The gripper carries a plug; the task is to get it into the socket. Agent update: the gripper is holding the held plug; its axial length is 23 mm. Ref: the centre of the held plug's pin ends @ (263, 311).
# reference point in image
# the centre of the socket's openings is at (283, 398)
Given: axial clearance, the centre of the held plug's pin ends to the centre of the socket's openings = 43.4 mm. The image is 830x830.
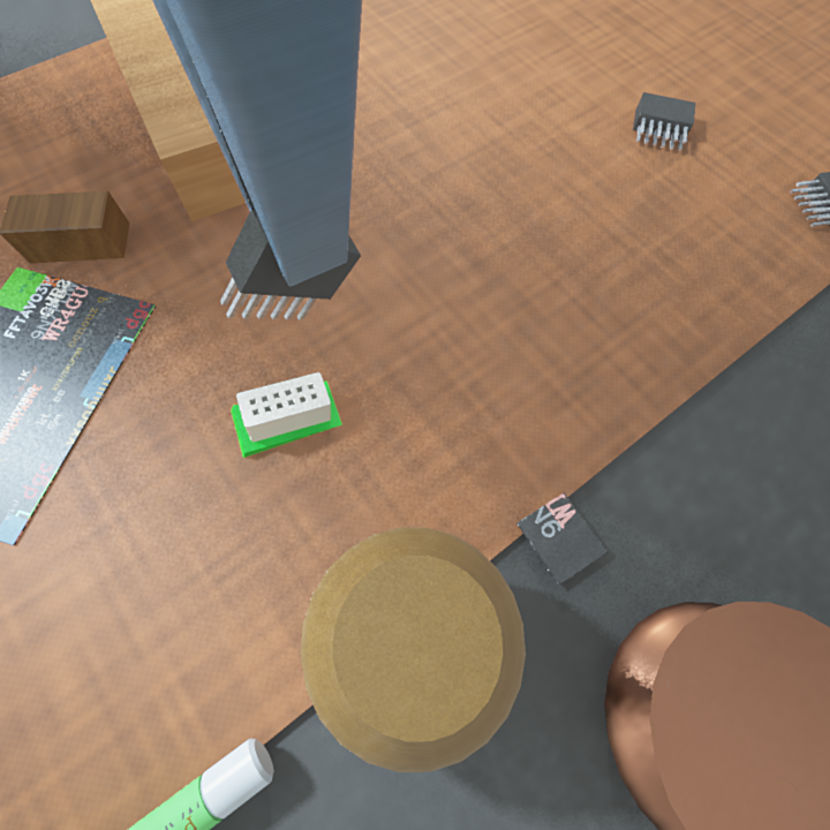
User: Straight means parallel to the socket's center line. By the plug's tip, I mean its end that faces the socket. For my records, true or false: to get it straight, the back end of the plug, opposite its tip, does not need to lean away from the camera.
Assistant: True
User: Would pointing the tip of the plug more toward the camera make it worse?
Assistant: Yes
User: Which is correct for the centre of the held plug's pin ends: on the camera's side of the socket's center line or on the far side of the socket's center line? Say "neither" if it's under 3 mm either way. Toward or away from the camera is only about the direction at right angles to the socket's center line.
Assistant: neither
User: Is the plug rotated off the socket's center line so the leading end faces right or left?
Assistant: Left
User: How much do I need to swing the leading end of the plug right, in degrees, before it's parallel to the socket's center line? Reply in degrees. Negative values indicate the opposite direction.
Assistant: 32
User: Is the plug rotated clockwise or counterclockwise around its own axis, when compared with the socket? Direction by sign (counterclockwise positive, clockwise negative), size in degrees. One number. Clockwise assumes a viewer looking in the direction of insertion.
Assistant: 8
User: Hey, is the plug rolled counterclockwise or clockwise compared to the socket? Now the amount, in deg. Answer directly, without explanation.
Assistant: 8° counterclockwise
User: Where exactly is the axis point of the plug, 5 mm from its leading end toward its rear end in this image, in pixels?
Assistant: (273, 295)
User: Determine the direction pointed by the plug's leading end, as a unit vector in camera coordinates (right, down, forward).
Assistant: [-0.58, 0.54, 0.61]
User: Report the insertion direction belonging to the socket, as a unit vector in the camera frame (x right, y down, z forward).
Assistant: [-0.13, 0.42, 0.90]
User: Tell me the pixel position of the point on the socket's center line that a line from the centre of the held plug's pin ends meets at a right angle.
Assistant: (263, 310)
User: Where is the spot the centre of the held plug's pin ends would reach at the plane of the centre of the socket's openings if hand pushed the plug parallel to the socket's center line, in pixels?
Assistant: (284, 399)
